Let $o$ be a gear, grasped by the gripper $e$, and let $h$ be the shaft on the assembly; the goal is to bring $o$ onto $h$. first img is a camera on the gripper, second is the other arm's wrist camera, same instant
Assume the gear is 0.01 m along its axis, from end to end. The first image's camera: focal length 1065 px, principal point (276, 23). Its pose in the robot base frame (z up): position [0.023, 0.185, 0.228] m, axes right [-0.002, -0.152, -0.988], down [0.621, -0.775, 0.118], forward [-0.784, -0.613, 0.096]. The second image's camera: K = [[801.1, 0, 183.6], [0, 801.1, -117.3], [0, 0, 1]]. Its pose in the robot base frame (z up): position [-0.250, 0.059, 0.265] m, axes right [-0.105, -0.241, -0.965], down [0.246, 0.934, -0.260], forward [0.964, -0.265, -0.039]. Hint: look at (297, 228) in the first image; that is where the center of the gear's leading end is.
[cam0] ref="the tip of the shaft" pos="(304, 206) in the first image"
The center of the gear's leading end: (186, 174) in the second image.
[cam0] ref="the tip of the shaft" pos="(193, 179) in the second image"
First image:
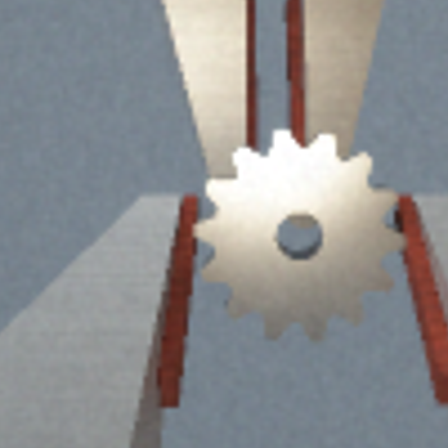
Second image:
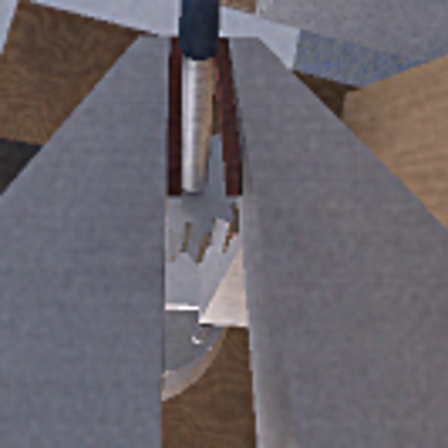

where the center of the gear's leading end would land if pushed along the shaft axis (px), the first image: (295, 226)

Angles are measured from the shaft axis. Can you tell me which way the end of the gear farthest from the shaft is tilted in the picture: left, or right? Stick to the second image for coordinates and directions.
Left
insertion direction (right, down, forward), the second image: [0.02, -0.85, -0.53]

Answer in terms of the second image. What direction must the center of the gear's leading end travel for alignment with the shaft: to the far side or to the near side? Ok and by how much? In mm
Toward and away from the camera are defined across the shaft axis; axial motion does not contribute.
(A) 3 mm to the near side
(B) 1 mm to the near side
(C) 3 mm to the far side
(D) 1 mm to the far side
A

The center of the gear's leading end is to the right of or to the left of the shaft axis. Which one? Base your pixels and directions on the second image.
left
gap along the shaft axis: 2 mm
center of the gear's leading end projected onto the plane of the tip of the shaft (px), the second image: (186, 167)

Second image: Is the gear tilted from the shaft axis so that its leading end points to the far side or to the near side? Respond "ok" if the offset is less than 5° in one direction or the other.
ok
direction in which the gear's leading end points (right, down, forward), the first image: [-0.01, 0.09, 1.00]
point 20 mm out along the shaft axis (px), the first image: (328, 219)
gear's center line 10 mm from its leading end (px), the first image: (299, 236)
